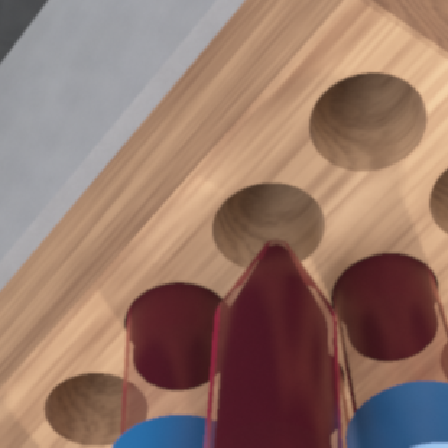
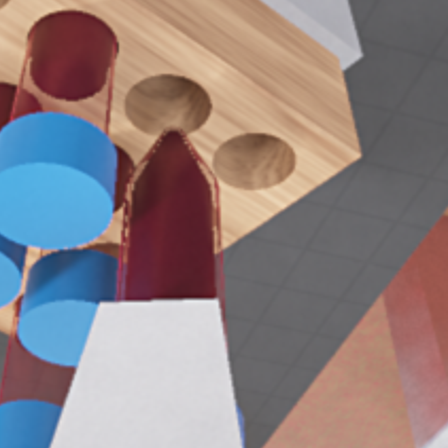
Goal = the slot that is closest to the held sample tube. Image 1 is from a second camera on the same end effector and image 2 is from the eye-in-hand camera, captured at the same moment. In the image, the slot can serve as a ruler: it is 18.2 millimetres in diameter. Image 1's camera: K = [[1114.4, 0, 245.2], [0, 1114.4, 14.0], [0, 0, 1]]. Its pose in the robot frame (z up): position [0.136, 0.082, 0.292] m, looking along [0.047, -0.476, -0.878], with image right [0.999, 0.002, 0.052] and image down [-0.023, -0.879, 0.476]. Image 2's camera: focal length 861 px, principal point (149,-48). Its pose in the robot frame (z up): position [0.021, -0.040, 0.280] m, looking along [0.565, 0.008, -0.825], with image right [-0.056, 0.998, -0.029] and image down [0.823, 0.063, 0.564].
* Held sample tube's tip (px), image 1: (276,250)
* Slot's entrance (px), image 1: (268,228)
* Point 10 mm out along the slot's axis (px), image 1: (273,270)
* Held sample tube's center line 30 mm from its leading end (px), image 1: (273,404)
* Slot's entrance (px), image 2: (167,106)
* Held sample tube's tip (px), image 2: (173,134)
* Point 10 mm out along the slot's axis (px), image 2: (167,143)
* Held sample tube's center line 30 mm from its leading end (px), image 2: (171,252)
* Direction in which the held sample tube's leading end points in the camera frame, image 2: [0.04, -0.49, 0.87]
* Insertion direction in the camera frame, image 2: [0.03, -0.56, 0.83]
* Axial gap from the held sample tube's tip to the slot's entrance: 6.9 mm
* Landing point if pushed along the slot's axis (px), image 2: (173,109)
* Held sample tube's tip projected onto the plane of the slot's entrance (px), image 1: (273,221)
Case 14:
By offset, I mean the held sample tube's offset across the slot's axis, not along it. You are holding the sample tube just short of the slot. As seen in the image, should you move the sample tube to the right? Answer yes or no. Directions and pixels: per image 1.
No
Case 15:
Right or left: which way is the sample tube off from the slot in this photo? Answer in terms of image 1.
It's off to the right.
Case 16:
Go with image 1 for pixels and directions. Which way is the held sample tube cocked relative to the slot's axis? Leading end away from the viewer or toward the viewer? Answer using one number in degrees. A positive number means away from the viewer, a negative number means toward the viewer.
0
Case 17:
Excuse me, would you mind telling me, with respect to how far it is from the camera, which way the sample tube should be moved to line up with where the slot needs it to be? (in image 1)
Farther from the camera
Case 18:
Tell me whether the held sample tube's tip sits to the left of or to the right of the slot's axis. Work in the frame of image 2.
Right
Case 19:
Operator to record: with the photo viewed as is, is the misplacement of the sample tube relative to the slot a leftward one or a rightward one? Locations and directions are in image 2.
Rightward
